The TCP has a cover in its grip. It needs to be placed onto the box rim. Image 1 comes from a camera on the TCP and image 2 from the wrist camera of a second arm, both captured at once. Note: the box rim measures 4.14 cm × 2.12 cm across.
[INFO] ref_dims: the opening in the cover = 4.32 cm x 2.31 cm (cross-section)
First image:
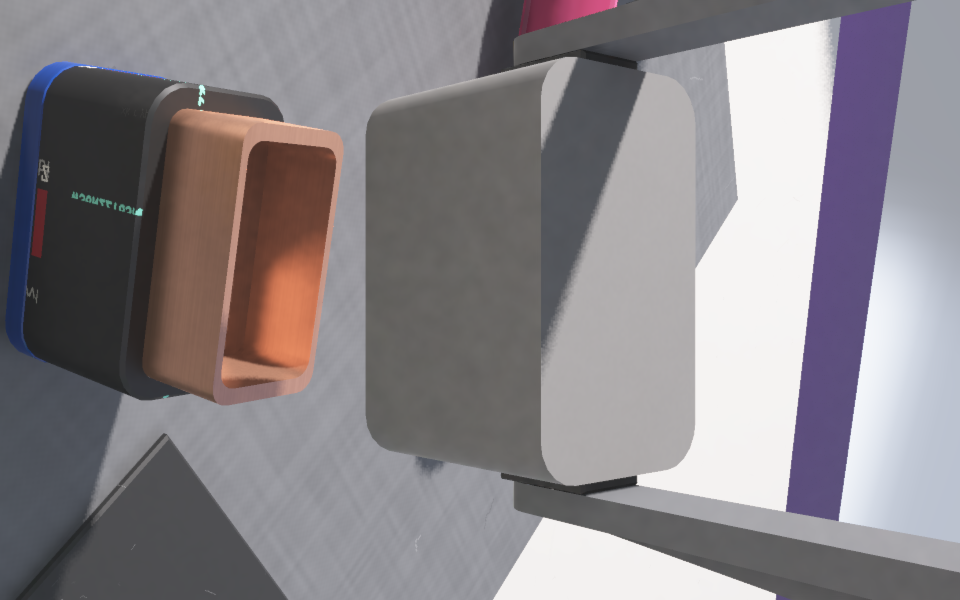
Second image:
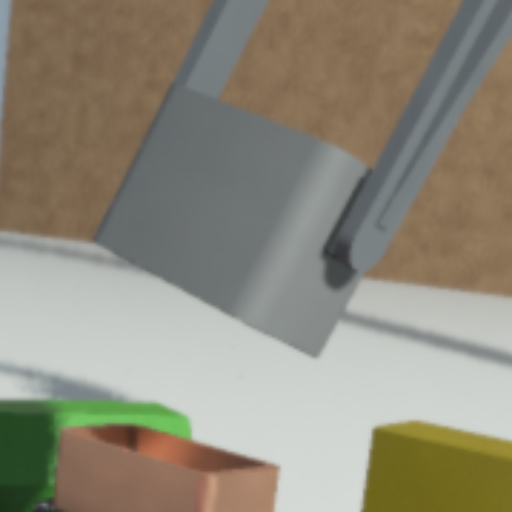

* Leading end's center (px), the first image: (443, 276)
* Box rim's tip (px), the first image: (280, 265)
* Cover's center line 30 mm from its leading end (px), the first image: (608, 272)
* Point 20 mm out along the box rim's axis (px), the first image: (385, 295)
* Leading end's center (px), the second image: (201, 298)
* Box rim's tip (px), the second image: (166, 447)
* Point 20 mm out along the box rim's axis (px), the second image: (178, 343)
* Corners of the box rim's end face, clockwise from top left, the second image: (53, 428), (130, 421), (287, 467), (209, 476)
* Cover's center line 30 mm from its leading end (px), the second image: (279, 149)
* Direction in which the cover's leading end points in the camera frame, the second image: [-0.45, 0.88, 0.16]
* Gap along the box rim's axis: 29.0 mm
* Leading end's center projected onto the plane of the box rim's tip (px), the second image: (183, 452)
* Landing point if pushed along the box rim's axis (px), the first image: (285, 235)
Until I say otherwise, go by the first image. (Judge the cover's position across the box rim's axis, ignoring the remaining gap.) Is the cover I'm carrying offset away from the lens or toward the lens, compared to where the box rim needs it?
It's offset toward the lens.
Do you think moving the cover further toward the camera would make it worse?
Yes
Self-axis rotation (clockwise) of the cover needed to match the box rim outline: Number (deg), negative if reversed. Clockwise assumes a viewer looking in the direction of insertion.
-0.8
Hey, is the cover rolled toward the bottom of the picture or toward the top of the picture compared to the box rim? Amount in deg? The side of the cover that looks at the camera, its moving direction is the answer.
Up, 0.8°
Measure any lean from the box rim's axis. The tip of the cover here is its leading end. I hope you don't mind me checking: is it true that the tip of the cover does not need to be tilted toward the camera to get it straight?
No
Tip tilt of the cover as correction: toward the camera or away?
As correction, the tip should be tilted 19.4° toward the camera.
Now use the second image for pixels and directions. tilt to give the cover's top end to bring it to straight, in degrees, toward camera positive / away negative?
+4.0°
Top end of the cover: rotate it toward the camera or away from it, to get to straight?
Toward
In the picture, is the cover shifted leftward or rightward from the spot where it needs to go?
It's shifted rightward.
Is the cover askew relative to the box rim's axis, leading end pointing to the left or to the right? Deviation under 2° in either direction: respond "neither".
Left
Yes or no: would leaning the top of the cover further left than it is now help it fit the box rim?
yes
